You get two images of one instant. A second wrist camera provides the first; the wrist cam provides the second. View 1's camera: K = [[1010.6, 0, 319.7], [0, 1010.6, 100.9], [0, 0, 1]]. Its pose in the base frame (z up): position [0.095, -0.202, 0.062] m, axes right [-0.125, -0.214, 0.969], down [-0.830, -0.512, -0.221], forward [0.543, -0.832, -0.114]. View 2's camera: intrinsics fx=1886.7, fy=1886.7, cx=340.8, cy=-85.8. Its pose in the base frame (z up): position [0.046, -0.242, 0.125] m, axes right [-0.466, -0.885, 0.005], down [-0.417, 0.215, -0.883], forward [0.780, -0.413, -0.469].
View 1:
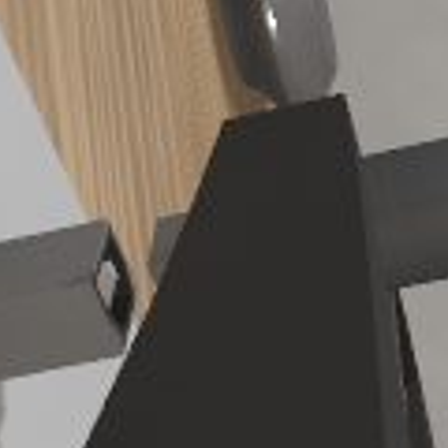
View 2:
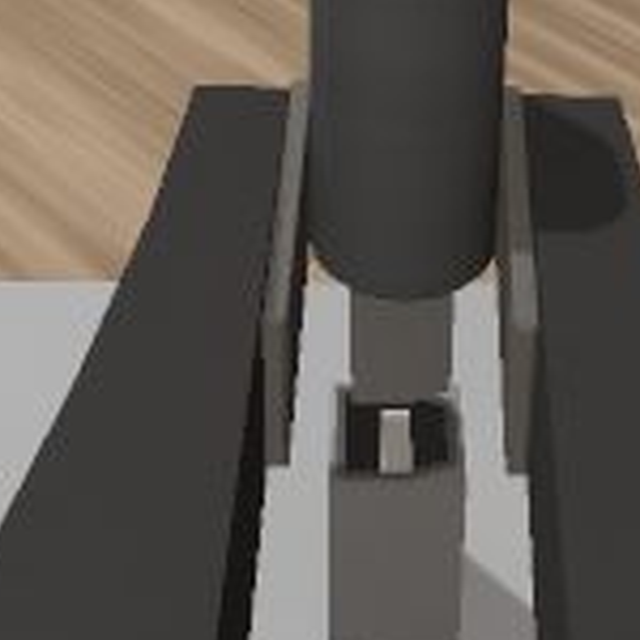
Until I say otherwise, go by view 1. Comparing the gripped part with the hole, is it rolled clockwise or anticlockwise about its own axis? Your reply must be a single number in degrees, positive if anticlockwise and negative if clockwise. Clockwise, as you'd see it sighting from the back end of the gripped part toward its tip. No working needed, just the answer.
1
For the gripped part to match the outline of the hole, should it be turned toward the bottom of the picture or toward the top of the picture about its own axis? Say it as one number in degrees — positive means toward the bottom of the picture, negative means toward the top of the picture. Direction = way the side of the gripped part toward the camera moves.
-1
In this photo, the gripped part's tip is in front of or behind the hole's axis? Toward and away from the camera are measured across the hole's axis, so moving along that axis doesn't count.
Behind
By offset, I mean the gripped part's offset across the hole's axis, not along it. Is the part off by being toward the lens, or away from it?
Away from the lens, 1 mm.
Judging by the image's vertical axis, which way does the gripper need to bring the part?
Down
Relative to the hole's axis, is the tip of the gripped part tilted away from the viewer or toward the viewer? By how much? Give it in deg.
0°
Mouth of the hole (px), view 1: (115, 285)
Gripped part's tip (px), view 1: (162, 267)
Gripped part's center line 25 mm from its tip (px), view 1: (390, 219)
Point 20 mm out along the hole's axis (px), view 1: (297, 246)
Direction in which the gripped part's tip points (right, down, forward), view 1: [-0.97, 0.22, 0.11]
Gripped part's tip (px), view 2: (399, 367)
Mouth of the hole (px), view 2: (396, 432)
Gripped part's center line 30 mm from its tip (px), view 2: (407, 25)
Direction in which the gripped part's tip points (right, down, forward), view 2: [0.00, 0.88, 0.47]
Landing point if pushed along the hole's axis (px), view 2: (398, 417)
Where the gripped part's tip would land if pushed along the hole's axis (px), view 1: (118, 277)
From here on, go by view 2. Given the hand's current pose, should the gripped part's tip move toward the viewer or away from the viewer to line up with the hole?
Toward
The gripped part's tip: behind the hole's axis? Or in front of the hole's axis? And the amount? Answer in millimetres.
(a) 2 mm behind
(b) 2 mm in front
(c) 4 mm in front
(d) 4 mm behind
a
